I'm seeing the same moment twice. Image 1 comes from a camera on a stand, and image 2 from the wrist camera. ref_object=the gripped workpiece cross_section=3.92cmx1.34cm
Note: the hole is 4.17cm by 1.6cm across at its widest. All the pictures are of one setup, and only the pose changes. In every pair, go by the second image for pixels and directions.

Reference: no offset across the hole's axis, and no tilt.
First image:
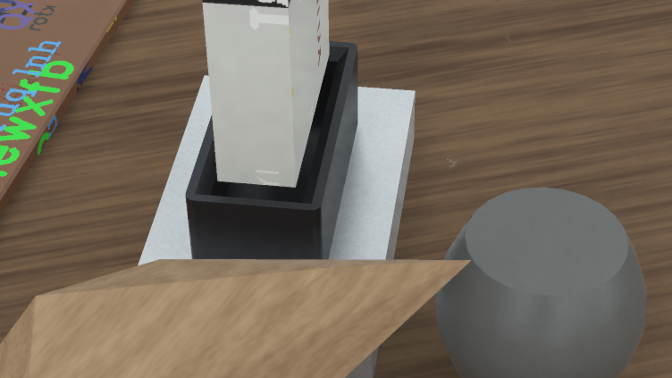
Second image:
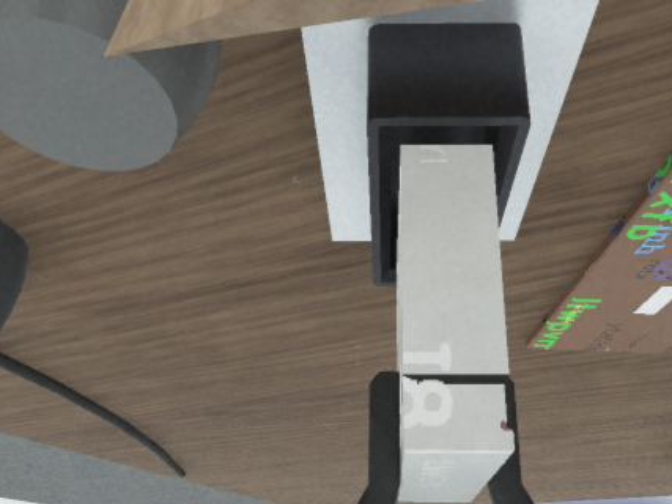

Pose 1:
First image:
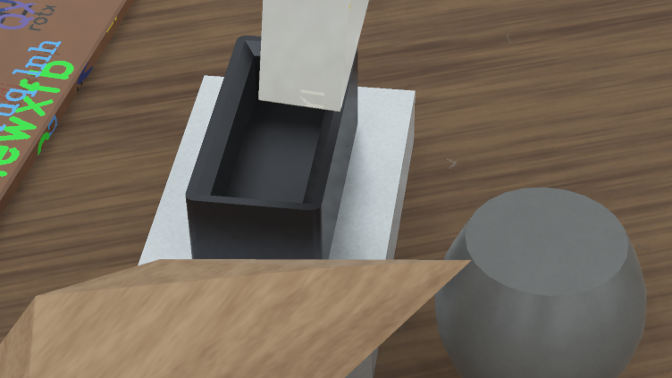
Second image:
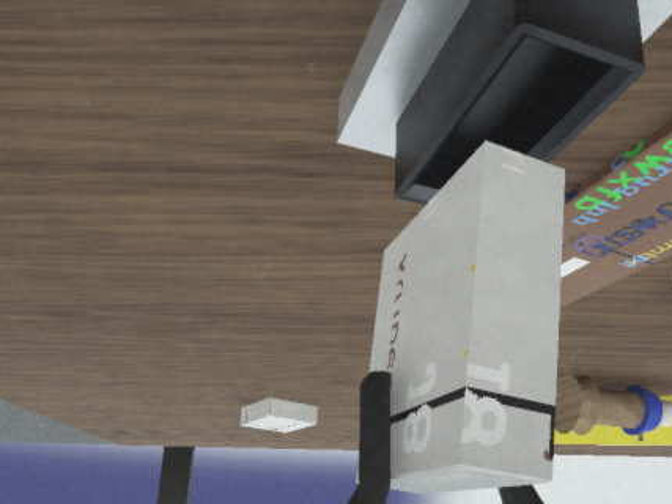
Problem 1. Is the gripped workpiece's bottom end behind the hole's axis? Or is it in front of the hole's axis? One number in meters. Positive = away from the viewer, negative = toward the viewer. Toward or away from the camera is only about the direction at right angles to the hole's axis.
-0.004
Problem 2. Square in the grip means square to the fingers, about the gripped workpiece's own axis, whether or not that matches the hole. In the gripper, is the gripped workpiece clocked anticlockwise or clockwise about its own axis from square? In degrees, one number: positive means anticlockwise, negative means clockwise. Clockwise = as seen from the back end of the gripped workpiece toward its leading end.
-22
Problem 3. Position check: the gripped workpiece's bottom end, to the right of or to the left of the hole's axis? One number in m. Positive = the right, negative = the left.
-0.007
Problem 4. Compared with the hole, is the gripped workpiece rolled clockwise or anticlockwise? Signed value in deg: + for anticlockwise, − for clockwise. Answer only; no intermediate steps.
0
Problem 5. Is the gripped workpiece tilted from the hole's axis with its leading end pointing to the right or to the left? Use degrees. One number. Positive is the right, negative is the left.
+5

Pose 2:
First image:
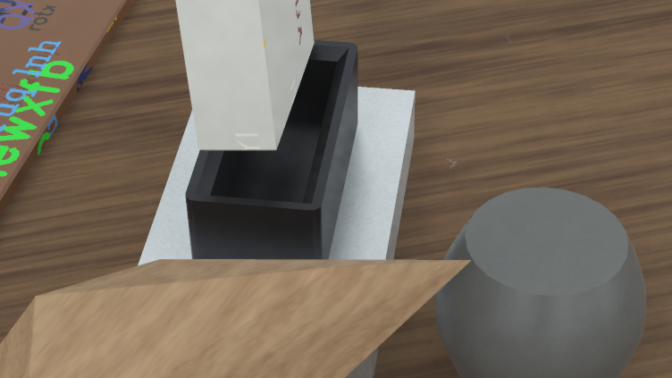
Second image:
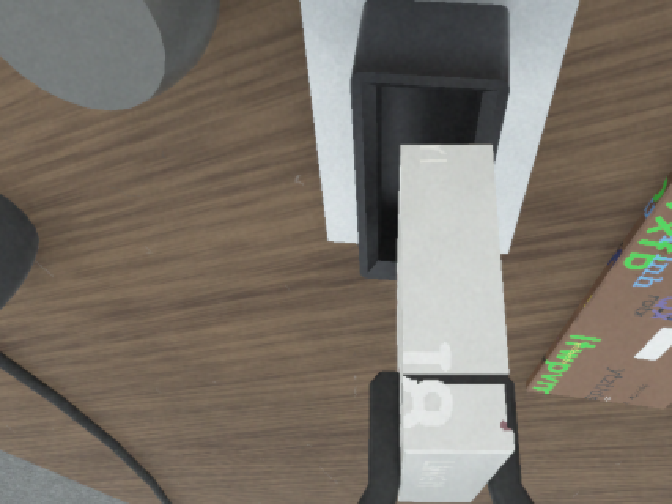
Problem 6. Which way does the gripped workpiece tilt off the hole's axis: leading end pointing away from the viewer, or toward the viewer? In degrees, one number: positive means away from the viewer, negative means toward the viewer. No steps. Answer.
-8
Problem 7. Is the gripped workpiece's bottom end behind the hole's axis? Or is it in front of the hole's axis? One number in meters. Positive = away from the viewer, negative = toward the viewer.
+0.001
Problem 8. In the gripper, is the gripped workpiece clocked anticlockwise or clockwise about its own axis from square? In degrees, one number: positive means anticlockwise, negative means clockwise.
0
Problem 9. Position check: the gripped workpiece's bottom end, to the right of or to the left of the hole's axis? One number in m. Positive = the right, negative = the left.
+0.003
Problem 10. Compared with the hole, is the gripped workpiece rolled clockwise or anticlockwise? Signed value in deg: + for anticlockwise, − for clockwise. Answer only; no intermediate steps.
0
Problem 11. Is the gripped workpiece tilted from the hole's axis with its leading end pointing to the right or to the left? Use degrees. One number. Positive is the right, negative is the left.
-5

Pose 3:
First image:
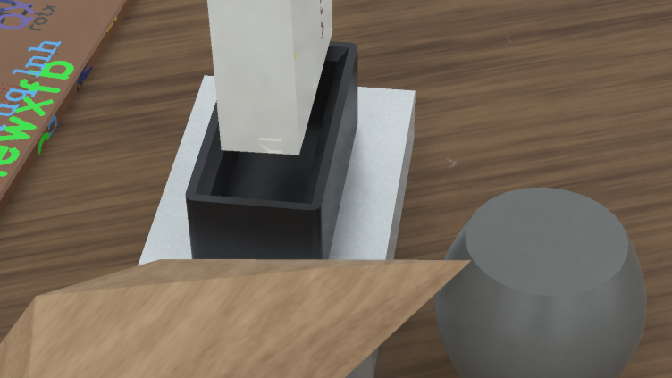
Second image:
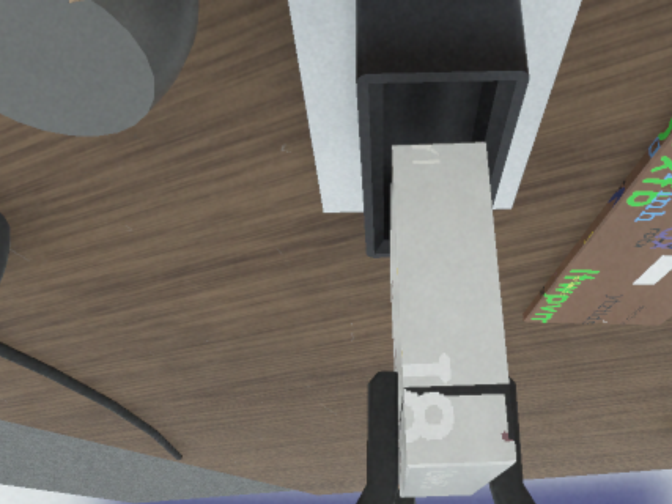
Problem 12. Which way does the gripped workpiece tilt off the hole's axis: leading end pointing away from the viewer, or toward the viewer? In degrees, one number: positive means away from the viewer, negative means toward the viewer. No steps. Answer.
-2
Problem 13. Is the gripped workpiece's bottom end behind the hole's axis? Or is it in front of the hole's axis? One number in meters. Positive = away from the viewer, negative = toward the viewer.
+0.004
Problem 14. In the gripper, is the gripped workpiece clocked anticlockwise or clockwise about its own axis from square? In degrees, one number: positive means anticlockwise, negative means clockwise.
0
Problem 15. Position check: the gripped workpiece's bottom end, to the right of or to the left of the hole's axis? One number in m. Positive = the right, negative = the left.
0.000
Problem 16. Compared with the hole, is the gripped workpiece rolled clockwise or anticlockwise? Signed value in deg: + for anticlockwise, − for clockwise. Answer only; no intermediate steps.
0
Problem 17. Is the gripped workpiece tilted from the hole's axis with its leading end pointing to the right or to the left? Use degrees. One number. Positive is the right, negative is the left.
-1

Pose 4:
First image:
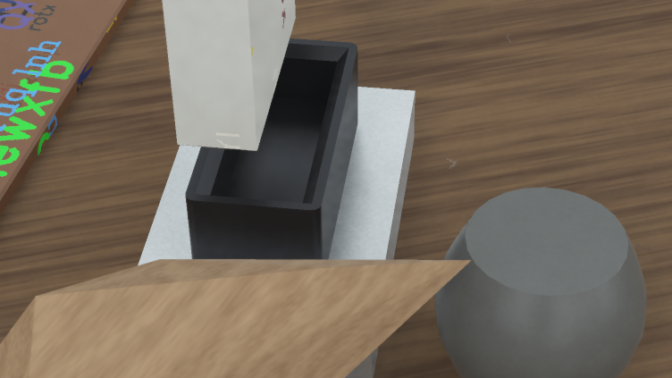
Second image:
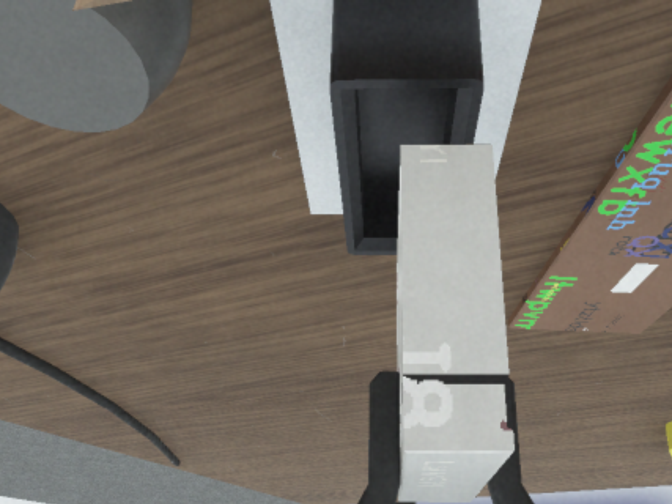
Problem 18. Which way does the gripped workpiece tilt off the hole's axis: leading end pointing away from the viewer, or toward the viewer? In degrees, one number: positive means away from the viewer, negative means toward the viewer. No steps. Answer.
0
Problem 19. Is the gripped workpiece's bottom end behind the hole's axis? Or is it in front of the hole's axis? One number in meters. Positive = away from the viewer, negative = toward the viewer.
-0.002
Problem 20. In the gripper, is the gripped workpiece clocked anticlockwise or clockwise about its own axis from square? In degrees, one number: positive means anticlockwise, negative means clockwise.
0
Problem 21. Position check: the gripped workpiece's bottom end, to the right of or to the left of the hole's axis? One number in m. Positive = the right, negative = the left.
+0.006
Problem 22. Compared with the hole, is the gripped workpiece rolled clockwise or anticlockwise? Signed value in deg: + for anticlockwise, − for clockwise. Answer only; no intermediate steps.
0
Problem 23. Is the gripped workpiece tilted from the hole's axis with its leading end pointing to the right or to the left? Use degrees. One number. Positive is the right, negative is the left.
0
